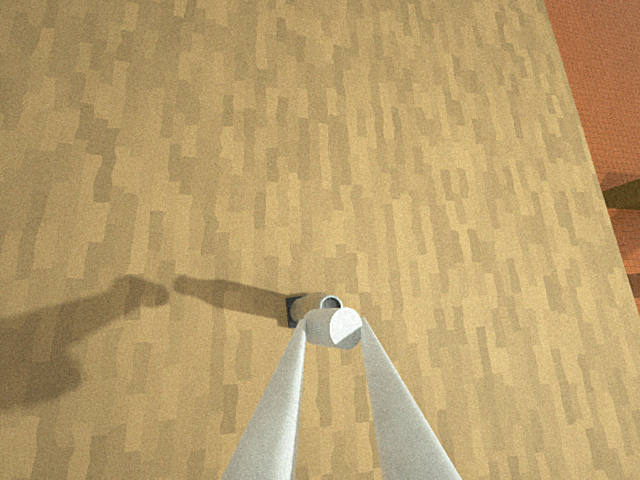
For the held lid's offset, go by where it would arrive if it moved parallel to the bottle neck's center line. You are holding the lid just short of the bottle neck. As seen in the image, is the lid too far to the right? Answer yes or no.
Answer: No

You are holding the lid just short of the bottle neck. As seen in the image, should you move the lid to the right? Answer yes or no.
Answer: Yes

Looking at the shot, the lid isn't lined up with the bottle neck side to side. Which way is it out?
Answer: Left

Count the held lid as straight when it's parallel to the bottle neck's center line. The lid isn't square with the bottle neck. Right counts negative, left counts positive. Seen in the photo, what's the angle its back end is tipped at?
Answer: -18.4°

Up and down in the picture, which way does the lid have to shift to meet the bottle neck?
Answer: Up
